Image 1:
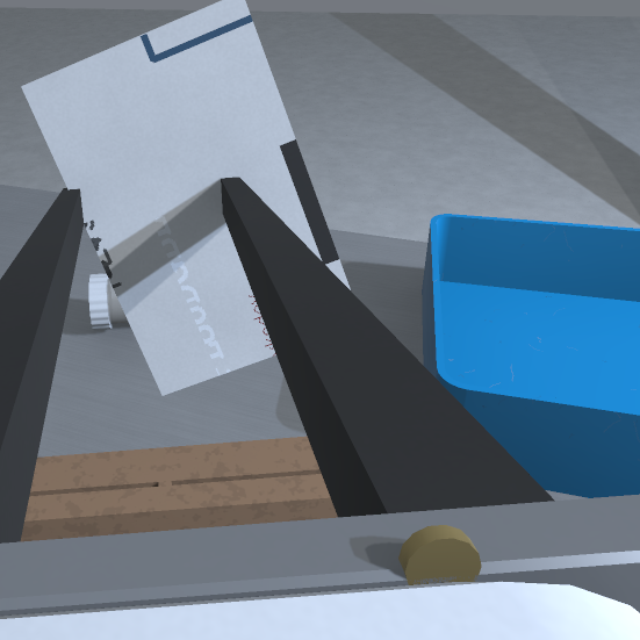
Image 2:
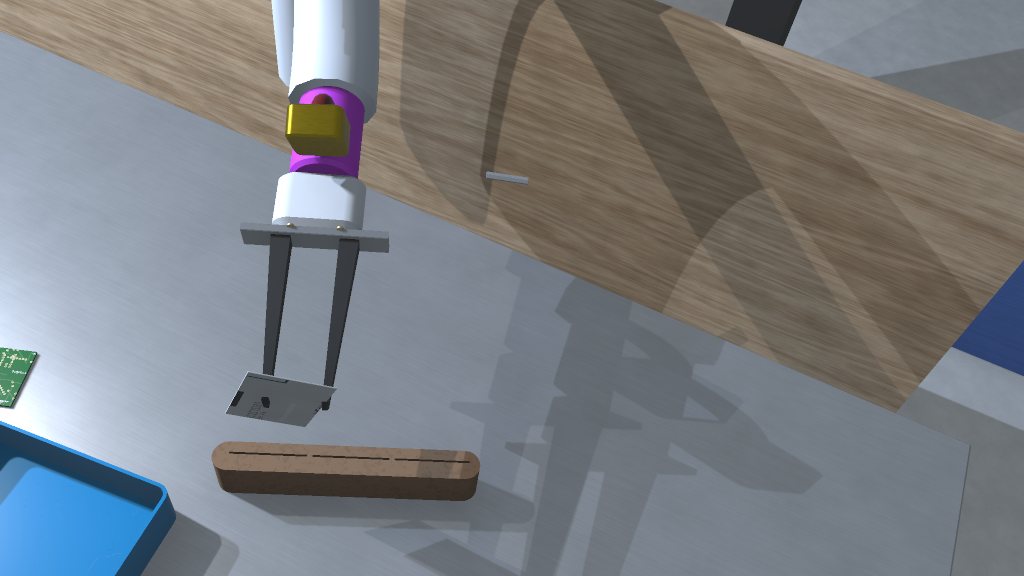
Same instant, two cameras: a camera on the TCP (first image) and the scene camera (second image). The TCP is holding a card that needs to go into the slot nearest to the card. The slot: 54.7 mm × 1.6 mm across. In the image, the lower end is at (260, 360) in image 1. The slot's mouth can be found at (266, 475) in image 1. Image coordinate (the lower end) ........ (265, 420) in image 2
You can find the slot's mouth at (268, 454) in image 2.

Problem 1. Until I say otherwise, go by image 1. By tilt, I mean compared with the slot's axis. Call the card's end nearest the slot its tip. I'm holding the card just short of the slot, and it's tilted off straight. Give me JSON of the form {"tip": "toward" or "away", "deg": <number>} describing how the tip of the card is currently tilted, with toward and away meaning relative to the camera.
{"tip": "toward", "deg": 9.2}
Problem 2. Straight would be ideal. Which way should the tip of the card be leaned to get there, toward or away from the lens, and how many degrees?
Away from the lens, 9.2°
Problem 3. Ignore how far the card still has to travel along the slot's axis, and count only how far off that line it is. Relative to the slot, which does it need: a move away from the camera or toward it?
away
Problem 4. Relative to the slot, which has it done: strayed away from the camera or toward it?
toward
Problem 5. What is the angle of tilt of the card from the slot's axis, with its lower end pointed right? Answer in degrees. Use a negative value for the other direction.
+19.8
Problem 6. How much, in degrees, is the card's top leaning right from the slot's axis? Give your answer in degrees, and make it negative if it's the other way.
-19.8
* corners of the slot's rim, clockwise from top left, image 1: (174, 480), (359, 466), (360, 470), (174, 485)
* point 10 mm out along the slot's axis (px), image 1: (267, 450)
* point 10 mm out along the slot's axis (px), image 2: (266, 447)
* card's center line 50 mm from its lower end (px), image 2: (280, 398)
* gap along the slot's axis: 44.1 mm
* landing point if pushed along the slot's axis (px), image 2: (271, 451)
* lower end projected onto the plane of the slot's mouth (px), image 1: (261, 482)
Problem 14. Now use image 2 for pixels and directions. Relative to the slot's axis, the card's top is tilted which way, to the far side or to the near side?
near side
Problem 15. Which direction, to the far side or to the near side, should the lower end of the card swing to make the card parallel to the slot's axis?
near side
